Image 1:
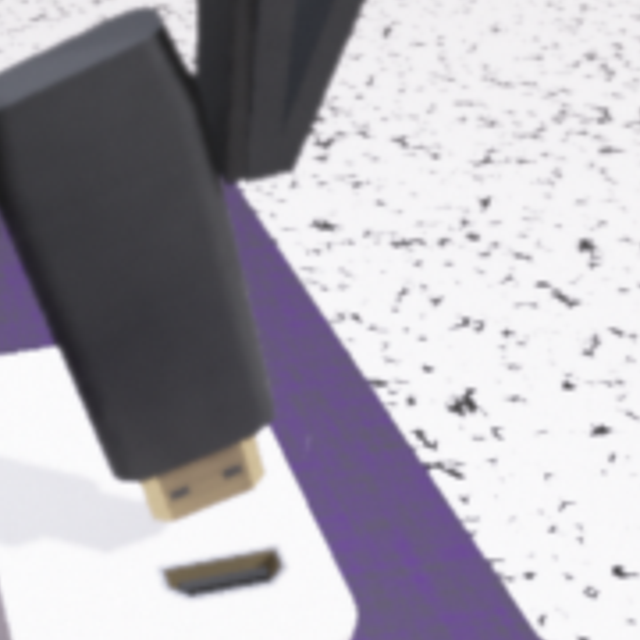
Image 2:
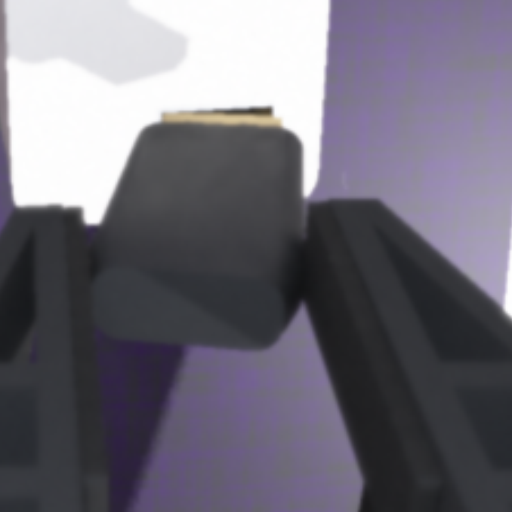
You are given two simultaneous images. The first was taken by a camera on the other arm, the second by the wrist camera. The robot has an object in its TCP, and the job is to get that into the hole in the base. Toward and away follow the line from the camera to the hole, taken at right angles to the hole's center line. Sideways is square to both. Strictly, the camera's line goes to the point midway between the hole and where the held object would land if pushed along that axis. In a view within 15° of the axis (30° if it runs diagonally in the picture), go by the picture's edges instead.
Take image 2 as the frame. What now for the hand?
Tilt the object's rear end 12.1° right and 13.6° away from the camera, pivoting on its tip. Move the object 4.1 mm away from the camera. Then push it straight in.
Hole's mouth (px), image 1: (224, 574)
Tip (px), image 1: (209, 496)
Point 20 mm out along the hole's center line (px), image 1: (243, 451)
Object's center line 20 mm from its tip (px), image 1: (163, 358)
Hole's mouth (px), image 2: (217, 126)
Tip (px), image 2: (223, 131)
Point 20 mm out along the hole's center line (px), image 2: (258, 193)
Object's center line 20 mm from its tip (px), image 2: (210, 188)
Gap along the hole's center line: 10.0 mm
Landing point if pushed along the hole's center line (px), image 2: (204, 101)
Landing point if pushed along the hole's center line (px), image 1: (202, 554)
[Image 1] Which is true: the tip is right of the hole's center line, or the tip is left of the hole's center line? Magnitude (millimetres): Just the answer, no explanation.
3.1 mm left
